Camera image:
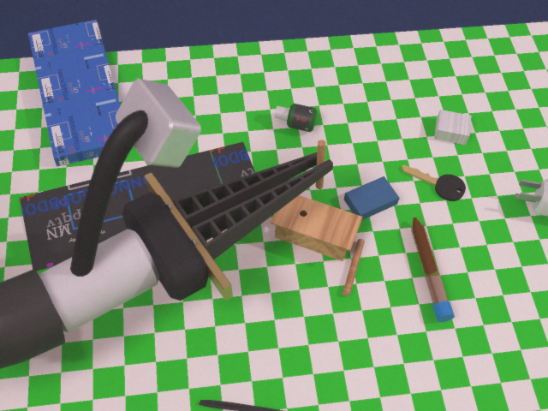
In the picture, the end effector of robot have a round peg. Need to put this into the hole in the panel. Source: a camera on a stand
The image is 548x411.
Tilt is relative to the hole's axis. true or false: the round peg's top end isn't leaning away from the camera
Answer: false
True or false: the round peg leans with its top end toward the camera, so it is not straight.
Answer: False
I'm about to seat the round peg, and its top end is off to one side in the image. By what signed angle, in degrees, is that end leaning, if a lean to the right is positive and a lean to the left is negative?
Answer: -4°
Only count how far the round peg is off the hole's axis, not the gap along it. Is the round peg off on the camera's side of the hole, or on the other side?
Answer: the other side
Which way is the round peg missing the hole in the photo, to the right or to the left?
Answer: It's missing it to the right.
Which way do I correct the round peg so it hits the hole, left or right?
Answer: left
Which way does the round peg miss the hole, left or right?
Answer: right
